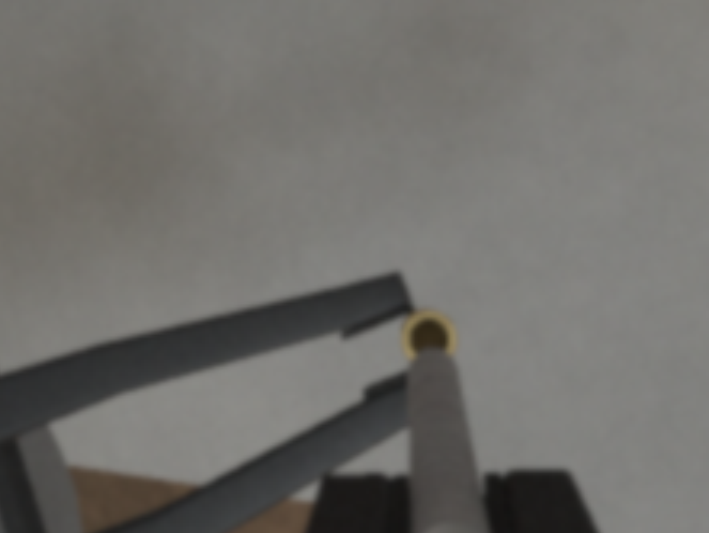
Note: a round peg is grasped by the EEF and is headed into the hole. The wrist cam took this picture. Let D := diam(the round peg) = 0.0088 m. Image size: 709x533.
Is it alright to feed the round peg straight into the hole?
No. Swing the round peg's rear end 12° toward the top of the picture, pivoting on its tip. Shift the round peg 0.8 mm right and 4.2 mm toward the top of the picture. Then slide it straight in.
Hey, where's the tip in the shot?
(432, 373)
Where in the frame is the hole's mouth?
(428, 338)
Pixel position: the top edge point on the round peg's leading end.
(432, 348)
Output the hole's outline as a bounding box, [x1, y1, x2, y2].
[408, 317, 449, 360]
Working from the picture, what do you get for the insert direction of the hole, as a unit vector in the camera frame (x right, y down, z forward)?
[0.00, 0.20, 0.98]
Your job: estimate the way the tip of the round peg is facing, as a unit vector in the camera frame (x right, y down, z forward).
[0.00, -0.01, 1.00]
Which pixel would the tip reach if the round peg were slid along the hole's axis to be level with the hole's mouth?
(425, 358)
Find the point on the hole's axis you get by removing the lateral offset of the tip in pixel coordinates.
(437, 348)
